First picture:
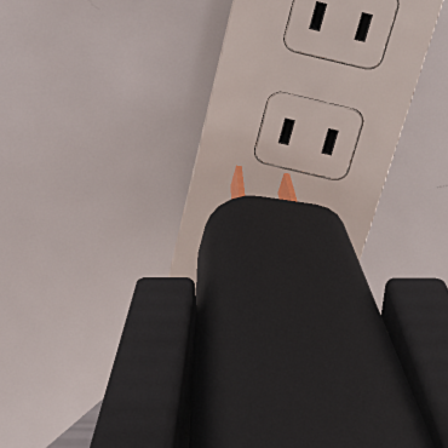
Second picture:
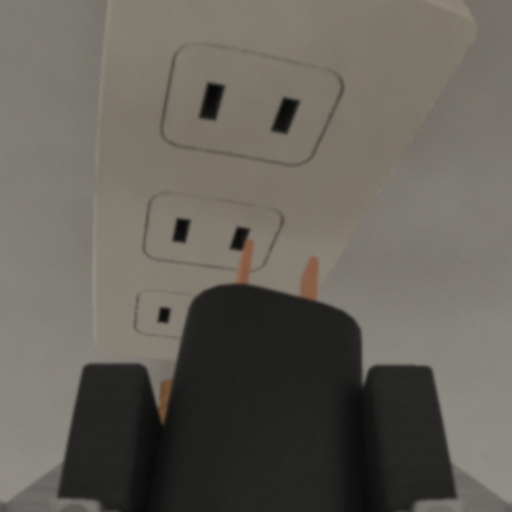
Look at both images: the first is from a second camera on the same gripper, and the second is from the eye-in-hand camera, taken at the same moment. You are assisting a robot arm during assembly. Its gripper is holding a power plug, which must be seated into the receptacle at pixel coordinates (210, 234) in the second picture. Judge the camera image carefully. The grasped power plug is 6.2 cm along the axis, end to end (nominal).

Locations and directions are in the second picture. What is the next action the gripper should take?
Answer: Swing the power plug's back end 6° to the right and 8° further from the camera, pivoting on its tip. Move the power plug 14 mm to the left and 6 mm further from the camera. Then push it straight in.
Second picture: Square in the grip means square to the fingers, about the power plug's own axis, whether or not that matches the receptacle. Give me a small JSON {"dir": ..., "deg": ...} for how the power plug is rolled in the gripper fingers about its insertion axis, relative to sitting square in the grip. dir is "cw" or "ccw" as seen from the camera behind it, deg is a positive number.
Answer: {"dir": "cw", "deg": 14}
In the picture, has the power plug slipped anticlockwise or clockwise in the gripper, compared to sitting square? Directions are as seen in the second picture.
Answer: clockwise
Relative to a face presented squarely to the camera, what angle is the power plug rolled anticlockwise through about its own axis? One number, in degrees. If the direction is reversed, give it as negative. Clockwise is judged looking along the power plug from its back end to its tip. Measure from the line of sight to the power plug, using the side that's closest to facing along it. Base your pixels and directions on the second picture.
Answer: -12
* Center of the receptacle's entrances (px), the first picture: (308, 136)
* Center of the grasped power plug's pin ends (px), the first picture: (259, 178)
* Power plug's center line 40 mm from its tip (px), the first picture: (290, 359)
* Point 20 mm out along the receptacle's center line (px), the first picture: (321, 178)
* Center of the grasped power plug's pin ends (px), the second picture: (278, 258)
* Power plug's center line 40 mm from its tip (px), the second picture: (259, 443)
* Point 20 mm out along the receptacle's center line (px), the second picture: (206, 313)
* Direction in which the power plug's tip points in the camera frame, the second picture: [0.06, -0.84, 0.54]
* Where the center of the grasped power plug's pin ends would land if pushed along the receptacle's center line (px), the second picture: (277, 216)
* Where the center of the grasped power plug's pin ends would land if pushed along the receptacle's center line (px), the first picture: (259, 155)
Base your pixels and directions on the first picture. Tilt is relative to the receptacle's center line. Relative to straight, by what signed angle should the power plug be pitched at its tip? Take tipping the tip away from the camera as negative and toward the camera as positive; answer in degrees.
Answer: -9°
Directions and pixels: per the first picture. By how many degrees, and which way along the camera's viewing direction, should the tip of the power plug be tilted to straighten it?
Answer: 9° away from the camera
